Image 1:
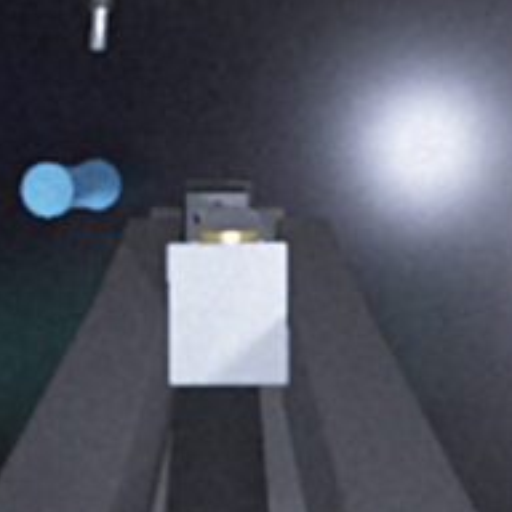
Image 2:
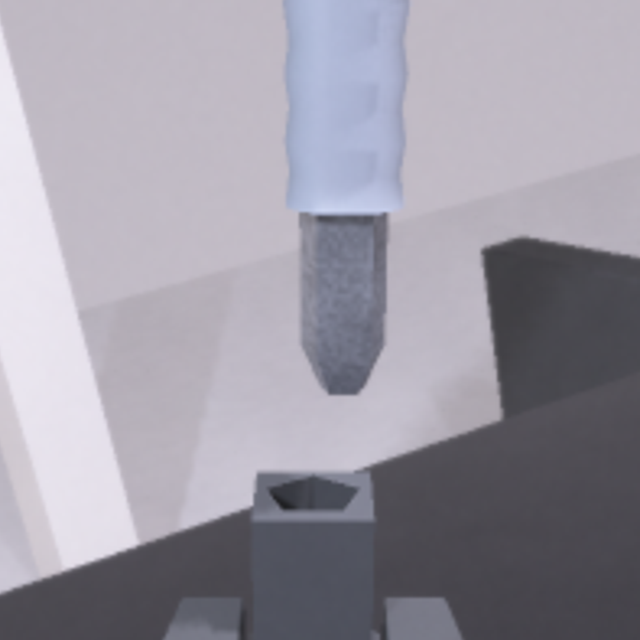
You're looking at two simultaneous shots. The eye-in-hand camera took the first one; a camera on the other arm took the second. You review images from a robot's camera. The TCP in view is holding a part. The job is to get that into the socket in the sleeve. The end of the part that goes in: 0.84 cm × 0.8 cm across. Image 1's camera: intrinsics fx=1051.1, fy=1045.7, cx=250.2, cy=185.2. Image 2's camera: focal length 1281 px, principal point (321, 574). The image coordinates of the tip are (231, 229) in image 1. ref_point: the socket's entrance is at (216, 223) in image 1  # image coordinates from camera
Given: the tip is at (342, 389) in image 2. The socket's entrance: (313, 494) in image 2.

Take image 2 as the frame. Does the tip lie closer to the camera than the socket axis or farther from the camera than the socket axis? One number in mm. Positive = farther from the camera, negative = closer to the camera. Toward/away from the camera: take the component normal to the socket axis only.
0.1
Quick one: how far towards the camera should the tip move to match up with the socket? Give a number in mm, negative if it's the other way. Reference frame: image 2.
0.1
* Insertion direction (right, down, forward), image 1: [-0.01, -0.06, 1.00]
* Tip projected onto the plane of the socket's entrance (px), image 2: (342, 494)
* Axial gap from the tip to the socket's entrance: 11.4 mm
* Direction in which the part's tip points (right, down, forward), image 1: [-0.02, -0.07, 1.00]
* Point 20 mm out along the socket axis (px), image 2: (312, 304)
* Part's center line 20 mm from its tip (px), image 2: (344, 182)
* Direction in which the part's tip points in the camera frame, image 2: [0.00, 0.89, 0.46]
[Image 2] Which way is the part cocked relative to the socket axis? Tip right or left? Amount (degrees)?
0°
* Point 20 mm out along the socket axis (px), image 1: (214, 234)
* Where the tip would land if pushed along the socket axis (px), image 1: (231, 223)
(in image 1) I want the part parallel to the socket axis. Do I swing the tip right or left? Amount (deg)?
0°
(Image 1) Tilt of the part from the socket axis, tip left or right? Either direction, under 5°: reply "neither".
neither
